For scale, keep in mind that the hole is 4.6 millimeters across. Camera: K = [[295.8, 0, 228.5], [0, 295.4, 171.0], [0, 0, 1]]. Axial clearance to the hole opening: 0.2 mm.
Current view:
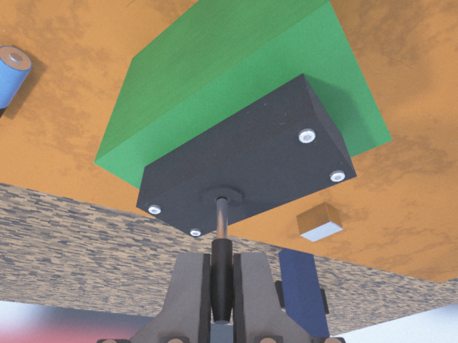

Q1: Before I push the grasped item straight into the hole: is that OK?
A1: Yes. It's lined up and straight, so push it straight in.
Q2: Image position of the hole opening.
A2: [222, 199]
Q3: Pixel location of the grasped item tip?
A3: [222, 200]
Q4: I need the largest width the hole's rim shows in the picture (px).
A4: 12
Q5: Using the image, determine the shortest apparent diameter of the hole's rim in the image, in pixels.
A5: 7
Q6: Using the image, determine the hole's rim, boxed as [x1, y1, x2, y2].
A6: [216, 196, 228, 203]
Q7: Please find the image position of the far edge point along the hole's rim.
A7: [222, 203]
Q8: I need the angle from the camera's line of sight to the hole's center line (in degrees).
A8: 56
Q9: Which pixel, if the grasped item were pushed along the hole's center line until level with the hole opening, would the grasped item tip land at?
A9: [222, 199]
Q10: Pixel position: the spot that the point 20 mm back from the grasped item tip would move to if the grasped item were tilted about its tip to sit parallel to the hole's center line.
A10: [222, 248]
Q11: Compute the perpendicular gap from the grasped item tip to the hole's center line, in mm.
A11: 0
